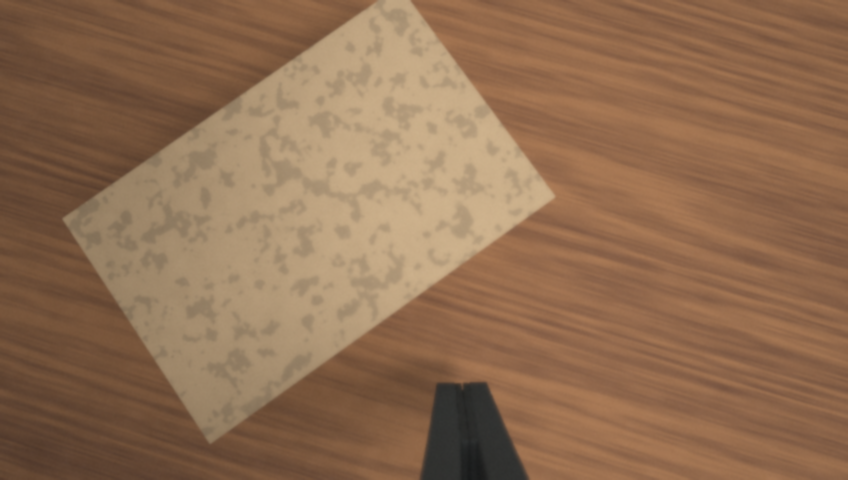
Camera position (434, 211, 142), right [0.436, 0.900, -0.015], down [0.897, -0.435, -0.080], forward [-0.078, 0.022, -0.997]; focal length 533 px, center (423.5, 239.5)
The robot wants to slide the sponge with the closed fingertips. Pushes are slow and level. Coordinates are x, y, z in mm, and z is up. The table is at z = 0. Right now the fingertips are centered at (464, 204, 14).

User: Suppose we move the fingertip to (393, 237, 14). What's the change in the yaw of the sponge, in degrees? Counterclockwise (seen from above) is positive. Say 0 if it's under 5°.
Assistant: 36
